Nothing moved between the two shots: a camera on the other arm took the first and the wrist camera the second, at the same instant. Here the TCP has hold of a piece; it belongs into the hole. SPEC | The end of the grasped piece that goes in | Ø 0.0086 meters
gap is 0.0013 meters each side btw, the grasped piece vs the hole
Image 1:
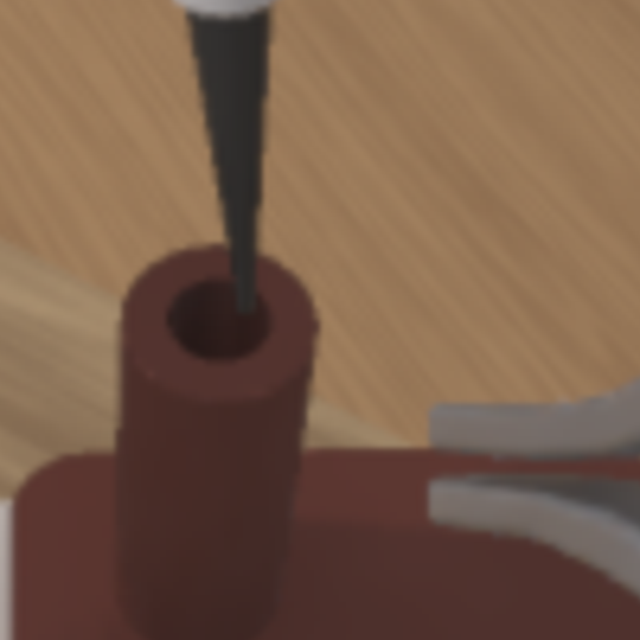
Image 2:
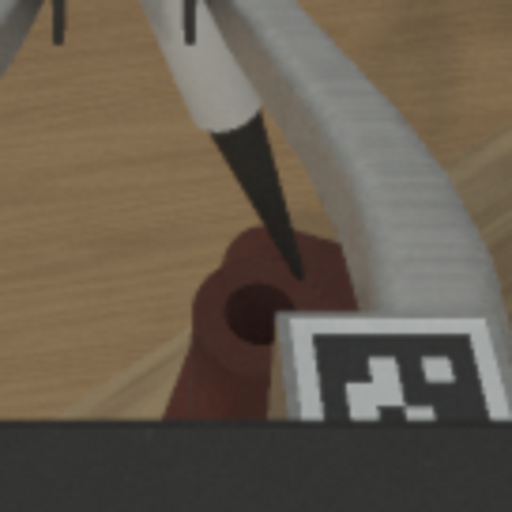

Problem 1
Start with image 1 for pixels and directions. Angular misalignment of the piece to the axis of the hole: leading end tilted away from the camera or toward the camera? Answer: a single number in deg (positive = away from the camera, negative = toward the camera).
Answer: -19

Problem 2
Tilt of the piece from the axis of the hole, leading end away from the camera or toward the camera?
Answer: Toward

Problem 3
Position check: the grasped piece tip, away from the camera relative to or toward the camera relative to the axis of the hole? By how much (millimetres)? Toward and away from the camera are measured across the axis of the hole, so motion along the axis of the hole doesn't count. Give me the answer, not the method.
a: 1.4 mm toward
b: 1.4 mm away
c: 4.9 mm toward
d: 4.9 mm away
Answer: c
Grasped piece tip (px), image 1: [246, 308]
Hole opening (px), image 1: [219, 319]
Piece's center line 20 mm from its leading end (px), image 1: [236, 138]
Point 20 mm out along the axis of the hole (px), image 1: [229, 199]
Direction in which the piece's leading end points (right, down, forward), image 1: [0.07, 0.83, 0.55]
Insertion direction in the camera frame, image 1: [-0.02, 0.60, 0.80]
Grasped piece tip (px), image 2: [300, 275]
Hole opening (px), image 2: [260, 313]
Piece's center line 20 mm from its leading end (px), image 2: [261, 184]
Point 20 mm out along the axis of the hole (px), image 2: [267, 225]
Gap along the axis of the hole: 8.8 mm
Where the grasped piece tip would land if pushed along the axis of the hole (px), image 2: [296, 313]
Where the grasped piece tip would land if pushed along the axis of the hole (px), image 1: [241, 359]
